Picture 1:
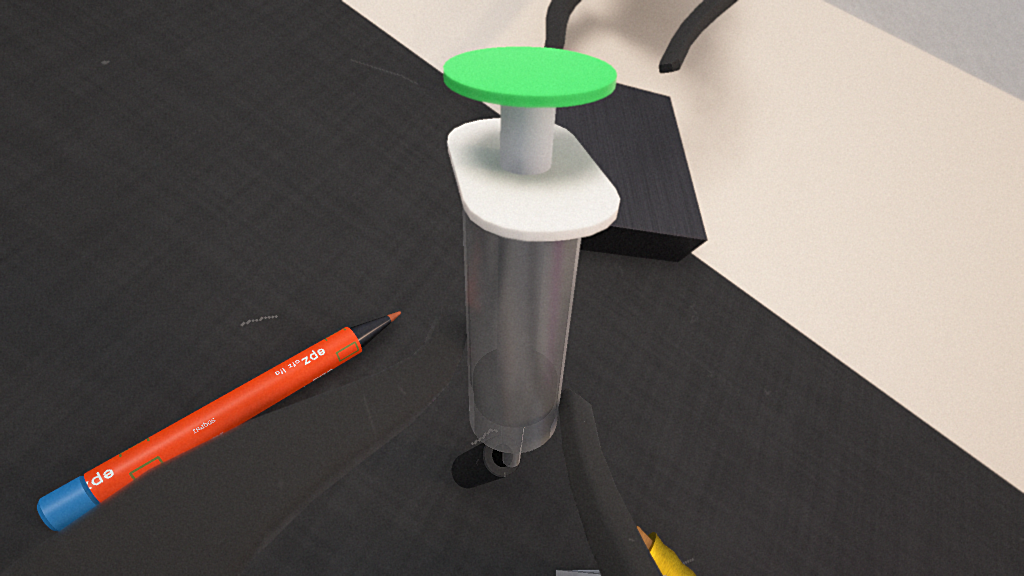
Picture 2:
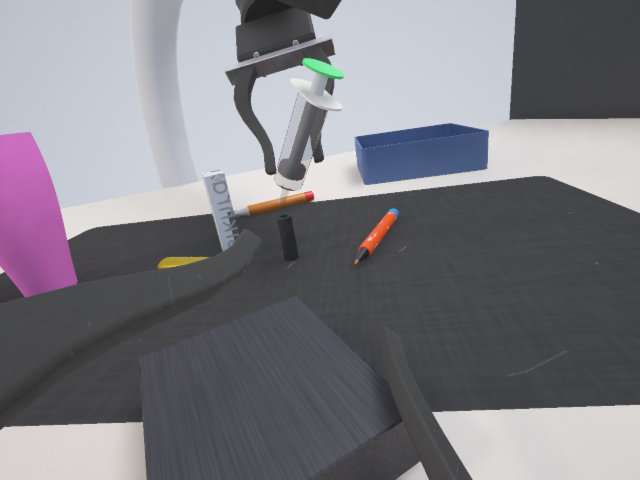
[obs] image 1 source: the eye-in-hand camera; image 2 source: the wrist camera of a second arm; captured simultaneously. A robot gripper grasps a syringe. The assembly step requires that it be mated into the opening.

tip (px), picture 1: [511, 459]
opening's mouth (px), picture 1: [502, 455]
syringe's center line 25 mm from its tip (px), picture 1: [514, 396]
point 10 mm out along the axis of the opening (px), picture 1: [515, 450]
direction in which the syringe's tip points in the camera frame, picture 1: [-0.03, 0.79, 0.61]
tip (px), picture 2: [281, 202]
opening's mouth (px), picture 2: [283, 216]
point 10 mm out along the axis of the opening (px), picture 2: [281, 203]
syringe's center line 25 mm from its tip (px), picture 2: [290, 174]
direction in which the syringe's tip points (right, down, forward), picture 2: [-0.32, 0.74, 0.60]
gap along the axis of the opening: 9.9 mm
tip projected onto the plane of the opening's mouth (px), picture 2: [284, 215]
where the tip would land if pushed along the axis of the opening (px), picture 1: [498, 464]
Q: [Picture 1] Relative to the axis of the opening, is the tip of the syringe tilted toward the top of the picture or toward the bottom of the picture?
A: down
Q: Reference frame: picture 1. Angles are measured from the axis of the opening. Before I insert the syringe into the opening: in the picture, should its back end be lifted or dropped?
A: Dropped
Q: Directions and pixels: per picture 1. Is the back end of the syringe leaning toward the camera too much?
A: Yes
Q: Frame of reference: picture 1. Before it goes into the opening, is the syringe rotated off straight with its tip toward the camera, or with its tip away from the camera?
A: It's rotated with its tip away from the camera.
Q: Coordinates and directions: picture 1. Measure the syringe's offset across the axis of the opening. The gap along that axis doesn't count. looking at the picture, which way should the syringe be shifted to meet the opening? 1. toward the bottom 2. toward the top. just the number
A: 2
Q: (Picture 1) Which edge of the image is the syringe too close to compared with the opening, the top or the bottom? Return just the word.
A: bottom
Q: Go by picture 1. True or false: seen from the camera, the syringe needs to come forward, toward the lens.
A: False
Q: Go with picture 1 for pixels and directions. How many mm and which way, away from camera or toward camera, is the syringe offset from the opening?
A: 1.9 mm toward the camera.
